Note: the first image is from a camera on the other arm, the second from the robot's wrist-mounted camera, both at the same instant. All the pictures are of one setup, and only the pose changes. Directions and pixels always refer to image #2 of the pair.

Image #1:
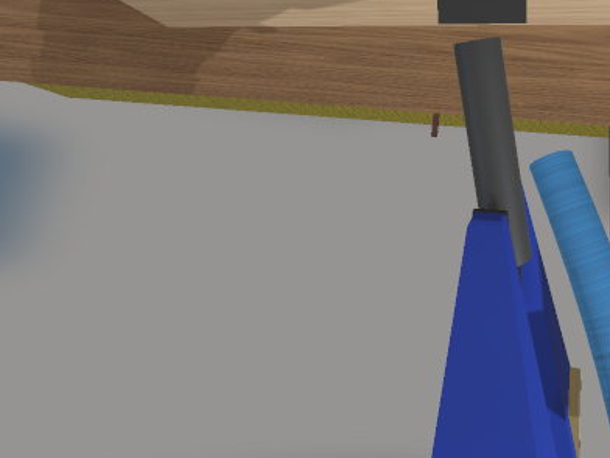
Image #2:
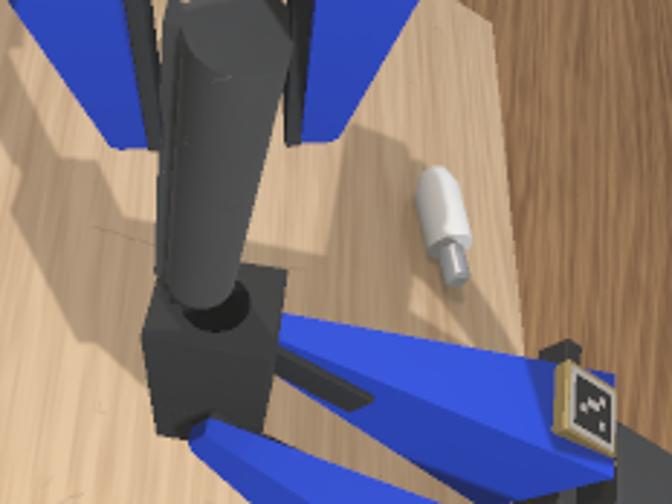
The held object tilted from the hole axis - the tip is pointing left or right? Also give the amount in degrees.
Left, 5 degrees

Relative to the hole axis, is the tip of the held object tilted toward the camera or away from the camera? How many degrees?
Away, 9 degrees

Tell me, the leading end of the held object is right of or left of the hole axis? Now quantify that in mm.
Left, 2 mm

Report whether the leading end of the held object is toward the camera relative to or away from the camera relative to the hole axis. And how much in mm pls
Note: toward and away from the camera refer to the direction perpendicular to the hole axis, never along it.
Away, 2 mm

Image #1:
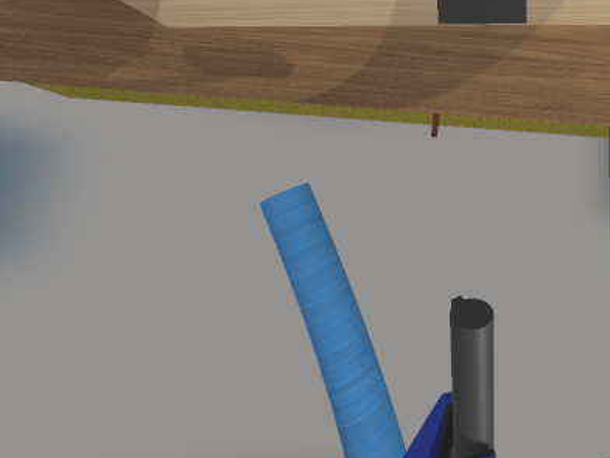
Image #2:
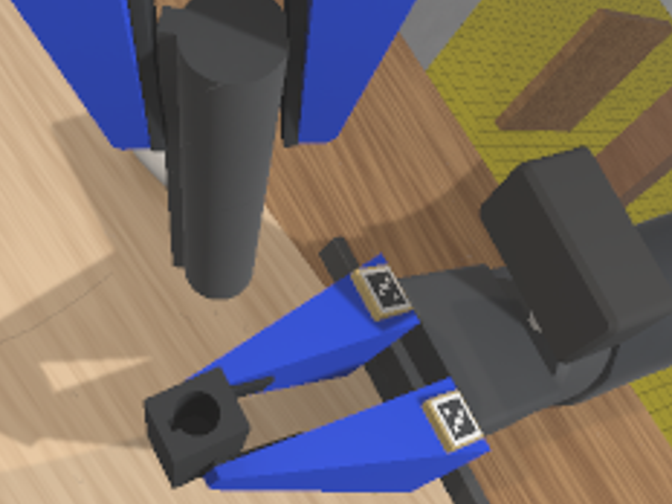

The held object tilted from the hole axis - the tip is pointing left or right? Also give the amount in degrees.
Right, 2 degrees

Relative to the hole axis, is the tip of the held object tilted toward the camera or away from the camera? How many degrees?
Away, 1 degree

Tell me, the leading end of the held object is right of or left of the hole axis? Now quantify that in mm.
0 mm

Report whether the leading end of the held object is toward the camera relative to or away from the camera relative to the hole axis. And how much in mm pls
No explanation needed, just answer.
Away, 4 mm

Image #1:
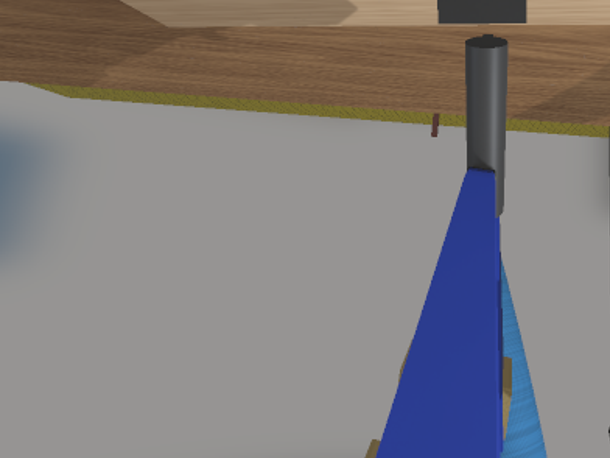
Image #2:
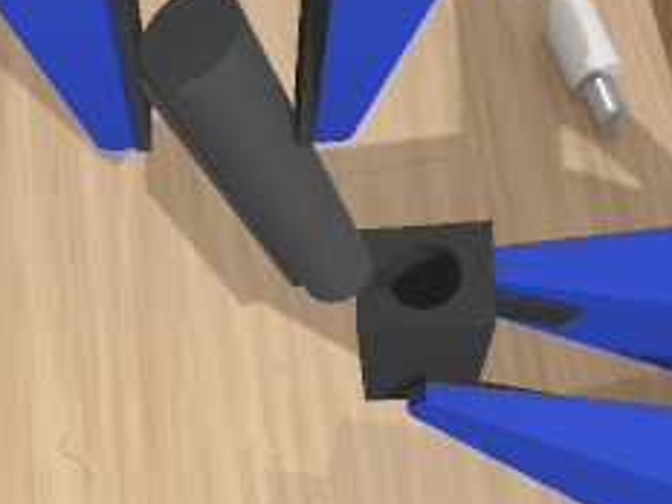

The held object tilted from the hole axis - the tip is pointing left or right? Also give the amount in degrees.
Right, 12 degrees

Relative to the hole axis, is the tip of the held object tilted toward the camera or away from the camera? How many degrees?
Toward, 1 degree

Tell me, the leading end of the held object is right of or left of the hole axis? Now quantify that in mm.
Left, 13 mm

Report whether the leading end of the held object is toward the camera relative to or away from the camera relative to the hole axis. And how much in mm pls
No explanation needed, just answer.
0 mm
